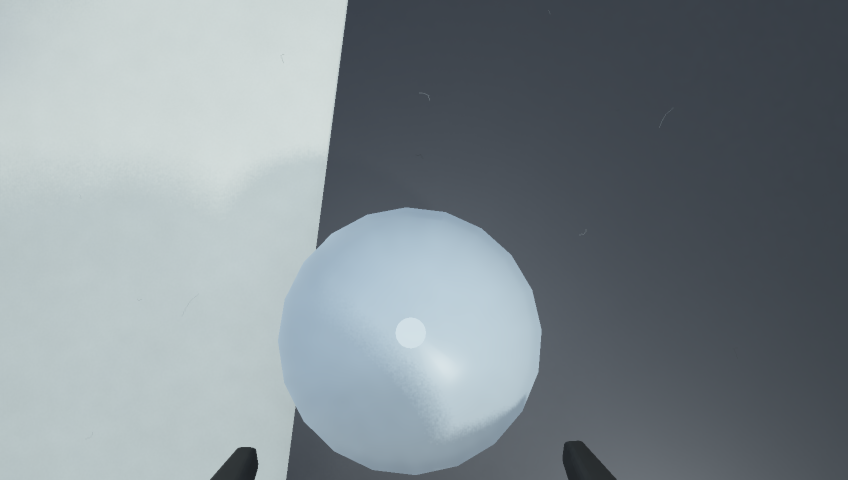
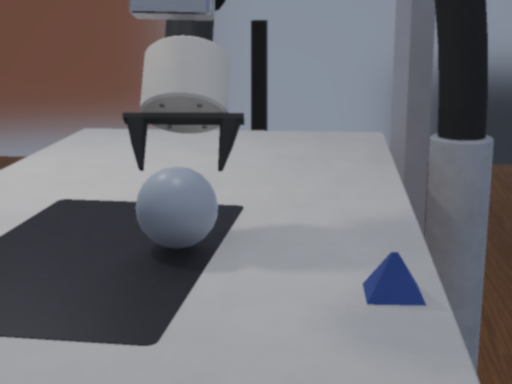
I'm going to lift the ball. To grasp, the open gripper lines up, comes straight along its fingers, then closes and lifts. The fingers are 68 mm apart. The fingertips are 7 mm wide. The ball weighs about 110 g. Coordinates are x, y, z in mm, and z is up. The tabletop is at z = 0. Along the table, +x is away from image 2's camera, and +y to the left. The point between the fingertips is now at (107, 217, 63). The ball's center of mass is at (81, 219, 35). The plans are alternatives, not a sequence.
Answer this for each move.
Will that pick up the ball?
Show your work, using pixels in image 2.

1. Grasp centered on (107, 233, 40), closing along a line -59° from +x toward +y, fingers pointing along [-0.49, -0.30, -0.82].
Open fingertips: (128, 199) and (197, 190)
Their height above the table: 40 mm
Way in: clear.
The fingers overlap it by 10 mm from their tips.
They meet a corner or a slope.
That's too steep for friction to hold.
Answer: No.

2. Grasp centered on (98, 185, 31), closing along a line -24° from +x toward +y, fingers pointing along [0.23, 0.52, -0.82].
Open fingertips: (199, 217) and (233, 199)
Their height above the table: 31 mm
Way in: a finger hits the ball at (207, 198).
Answer: No.
